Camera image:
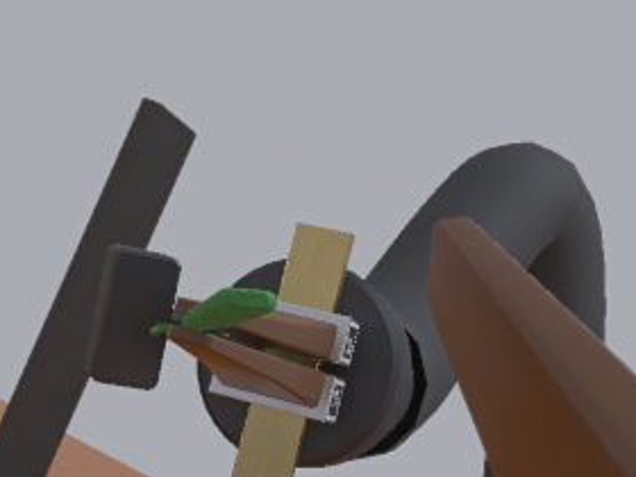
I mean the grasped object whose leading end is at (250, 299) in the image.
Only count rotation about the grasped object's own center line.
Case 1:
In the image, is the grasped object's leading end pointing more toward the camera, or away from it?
toward

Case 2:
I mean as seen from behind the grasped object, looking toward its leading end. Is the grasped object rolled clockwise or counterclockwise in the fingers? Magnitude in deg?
clockwise, 10°
